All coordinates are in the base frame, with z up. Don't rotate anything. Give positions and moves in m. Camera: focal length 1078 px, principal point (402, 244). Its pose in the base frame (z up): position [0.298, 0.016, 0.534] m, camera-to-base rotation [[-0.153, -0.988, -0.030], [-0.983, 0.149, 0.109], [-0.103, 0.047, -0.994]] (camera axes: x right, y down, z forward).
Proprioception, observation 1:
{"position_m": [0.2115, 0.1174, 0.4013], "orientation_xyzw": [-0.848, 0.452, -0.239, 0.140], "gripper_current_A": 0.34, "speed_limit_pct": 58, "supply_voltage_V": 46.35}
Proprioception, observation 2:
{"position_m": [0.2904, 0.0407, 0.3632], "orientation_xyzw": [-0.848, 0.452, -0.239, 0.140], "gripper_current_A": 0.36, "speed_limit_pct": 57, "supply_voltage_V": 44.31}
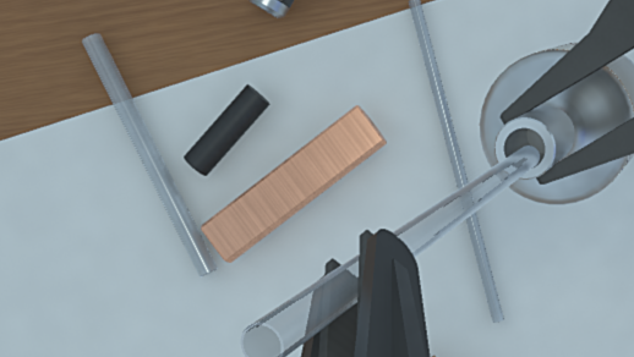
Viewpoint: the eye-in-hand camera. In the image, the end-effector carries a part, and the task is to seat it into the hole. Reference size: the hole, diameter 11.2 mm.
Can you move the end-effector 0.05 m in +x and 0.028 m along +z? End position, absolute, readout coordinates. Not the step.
[0.3404, 0.0407, 0.3912]
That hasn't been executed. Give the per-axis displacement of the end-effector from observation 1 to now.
[0.0789, -0.0767, -0.0381]
